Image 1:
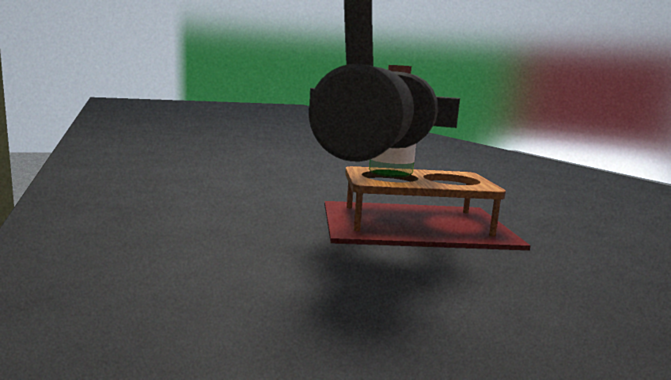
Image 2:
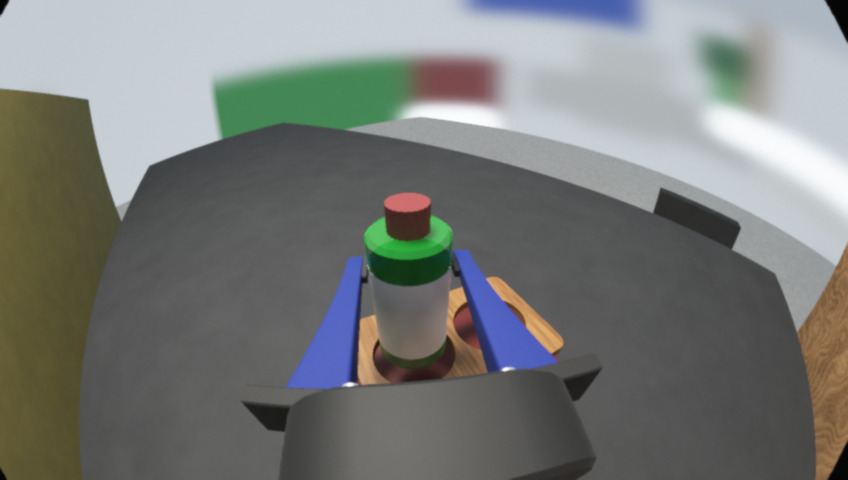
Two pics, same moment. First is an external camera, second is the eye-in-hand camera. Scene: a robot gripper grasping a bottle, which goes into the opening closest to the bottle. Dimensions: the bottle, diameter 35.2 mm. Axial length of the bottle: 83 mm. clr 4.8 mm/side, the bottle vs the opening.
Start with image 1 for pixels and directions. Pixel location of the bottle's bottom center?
[390, 173]

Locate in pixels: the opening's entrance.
[389, 176]

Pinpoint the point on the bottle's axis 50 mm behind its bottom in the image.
[396, 109]

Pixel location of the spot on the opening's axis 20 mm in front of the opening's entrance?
[392, 151]

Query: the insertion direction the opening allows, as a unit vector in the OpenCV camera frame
[-0.06, 0.97, 0.22]

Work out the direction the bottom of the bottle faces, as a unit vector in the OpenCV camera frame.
[-0.06, 0.97, 0.22]

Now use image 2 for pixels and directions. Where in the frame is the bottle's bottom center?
[412, 344]

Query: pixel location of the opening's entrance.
[413, 352]

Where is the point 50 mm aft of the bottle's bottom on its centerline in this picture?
[409, 272]

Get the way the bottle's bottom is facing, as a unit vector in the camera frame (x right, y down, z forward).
[0.02, 0.85, 0.53]

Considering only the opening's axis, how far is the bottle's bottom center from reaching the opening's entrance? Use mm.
1.9 mm

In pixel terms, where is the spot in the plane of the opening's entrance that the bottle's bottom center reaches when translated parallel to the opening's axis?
[412, 346]

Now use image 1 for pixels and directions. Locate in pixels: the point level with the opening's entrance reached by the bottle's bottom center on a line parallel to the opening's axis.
[390, 175]

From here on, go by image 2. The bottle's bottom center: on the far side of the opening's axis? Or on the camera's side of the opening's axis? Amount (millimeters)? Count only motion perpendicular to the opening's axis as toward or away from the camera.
far side, 4.1 mm

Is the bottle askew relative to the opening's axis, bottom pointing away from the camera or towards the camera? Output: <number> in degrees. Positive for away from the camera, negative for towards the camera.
0
